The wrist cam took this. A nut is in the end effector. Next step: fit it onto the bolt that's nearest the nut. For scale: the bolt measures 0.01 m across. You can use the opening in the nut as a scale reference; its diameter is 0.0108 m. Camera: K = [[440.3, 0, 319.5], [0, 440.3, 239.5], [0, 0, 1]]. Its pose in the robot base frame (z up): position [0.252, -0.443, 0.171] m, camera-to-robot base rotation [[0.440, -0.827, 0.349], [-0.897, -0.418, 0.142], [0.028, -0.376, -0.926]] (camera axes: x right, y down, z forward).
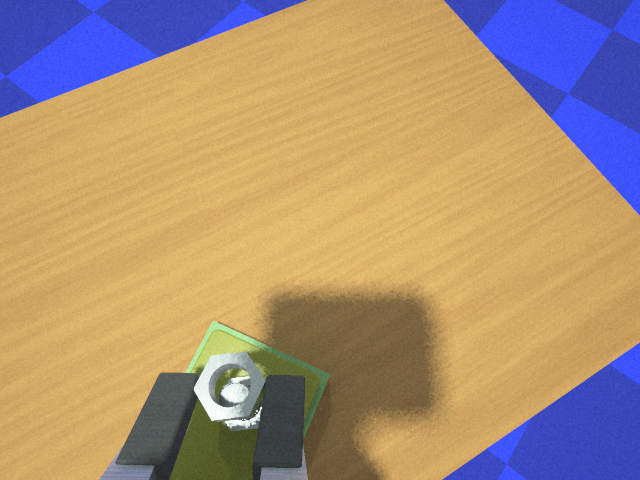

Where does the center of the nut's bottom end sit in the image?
(234, 388)
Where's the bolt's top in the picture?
(235, 400)
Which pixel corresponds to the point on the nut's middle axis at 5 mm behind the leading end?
(231, 386)
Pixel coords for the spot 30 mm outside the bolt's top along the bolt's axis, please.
(214, 394)
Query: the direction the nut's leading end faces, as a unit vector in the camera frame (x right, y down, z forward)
[-0.02, 0.42, 0.91]
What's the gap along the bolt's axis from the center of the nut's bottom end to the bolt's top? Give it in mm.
Unclear from nearly end-on: about 0 to 14 mm. A side view would help.
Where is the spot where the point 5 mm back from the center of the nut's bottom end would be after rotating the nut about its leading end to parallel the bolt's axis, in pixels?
(231, 387)
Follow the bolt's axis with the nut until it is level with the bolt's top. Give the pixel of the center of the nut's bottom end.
(236, 389)
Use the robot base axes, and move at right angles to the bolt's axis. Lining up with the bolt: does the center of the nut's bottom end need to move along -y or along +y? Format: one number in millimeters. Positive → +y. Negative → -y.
-1.1
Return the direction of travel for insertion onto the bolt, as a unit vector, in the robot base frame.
[0.00, 0.00, -1.00]
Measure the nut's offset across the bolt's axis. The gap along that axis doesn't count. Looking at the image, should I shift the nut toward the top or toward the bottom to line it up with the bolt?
Shift it toward the bottom of the image.
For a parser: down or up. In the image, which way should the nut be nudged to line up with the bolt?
down
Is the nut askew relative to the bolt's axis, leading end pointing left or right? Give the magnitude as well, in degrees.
0°
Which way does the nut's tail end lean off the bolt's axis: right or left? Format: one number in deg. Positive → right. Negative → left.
0
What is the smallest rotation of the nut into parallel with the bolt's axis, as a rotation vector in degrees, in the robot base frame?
[2, -2, 0]
